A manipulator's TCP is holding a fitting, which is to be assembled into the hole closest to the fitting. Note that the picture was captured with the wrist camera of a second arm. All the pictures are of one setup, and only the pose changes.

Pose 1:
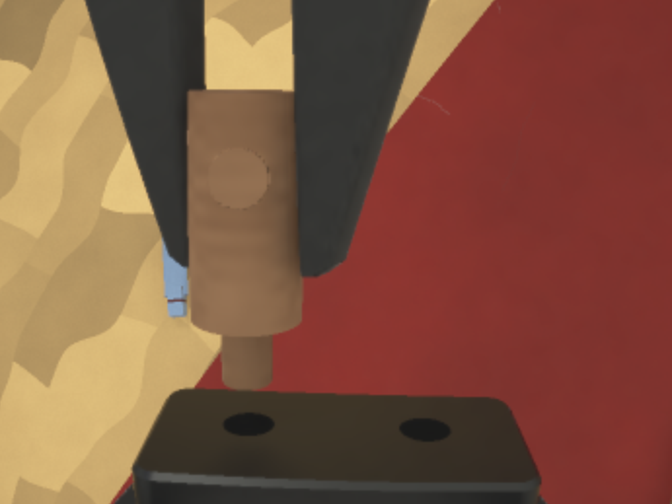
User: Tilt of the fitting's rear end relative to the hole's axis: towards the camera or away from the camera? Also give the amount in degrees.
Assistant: 0.0°
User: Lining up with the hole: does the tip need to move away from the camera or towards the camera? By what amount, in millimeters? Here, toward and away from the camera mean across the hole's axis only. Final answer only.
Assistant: away, 0.1 mm
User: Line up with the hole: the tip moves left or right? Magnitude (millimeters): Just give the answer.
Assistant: 0.0 mm
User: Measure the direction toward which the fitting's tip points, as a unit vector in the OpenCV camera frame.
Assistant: [-0.04, 0.95, 0.31]

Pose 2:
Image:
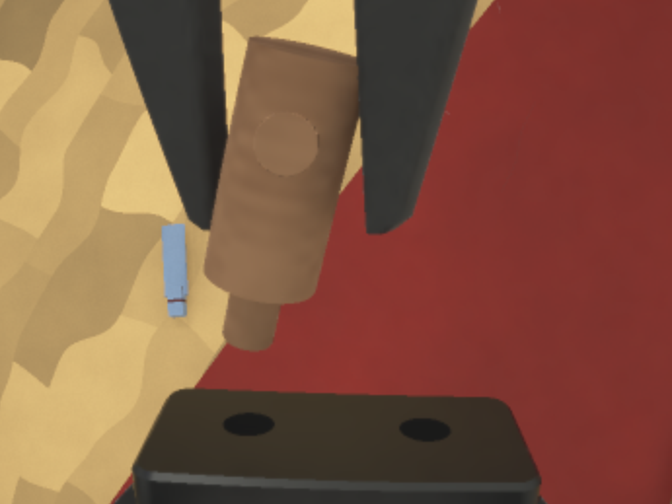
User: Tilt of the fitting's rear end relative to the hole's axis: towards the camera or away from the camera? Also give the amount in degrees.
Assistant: towards, 8.5°
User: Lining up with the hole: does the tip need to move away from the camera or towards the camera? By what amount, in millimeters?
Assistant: 0.0 mm
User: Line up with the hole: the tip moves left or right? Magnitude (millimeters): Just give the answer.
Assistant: 0.0 mm
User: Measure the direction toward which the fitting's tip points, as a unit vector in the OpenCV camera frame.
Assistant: [-0.24, 0.88, 0.41]

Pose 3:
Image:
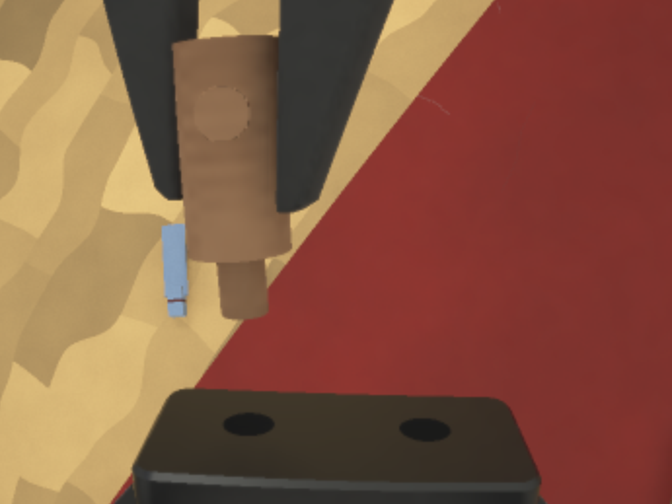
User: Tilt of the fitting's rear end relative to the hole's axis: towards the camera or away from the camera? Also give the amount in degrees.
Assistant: away, 2.8°
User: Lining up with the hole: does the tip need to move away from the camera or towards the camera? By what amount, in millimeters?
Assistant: towards, 7.5 mm
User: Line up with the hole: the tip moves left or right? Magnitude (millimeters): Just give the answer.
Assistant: right, 0.2 mm
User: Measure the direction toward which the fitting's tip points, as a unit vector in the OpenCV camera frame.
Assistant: [0.04, 0.96, 0.27]

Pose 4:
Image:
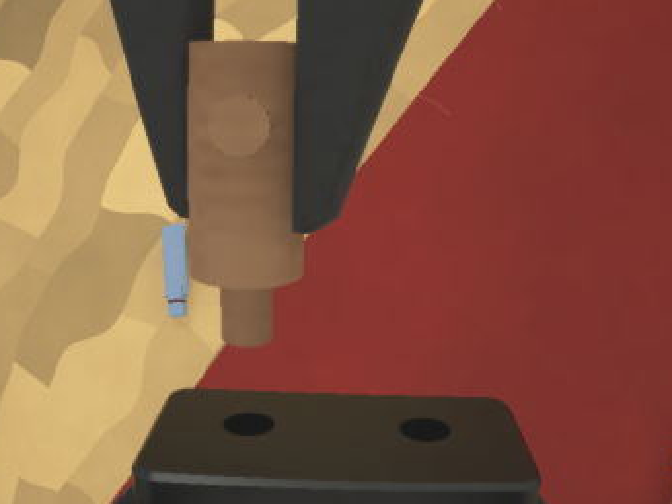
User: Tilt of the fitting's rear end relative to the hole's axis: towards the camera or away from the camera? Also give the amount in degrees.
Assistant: 0.0°
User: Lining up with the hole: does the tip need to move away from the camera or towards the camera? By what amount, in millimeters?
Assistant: 0.0 mm
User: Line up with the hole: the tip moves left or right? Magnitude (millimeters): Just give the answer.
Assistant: 0.0 mm
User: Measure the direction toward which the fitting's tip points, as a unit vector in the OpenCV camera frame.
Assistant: [-0.04, 0.95, 0.31]

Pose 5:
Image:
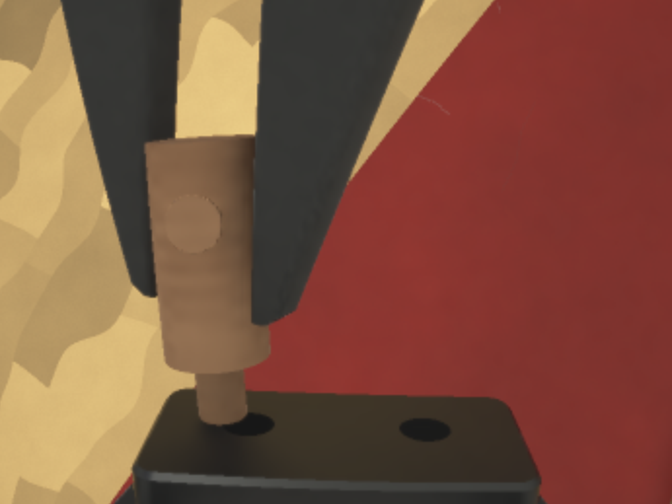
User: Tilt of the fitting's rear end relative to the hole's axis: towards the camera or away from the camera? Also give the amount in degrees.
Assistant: away, 2.5°
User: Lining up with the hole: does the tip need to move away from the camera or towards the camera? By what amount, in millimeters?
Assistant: towards, 1.9 mm
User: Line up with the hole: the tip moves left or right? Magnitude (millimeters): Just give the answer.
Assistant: right, 3.1 mm
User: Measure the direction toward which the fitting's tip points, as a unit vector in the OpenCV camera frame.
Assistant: [0.03, 0.96, 0.28]
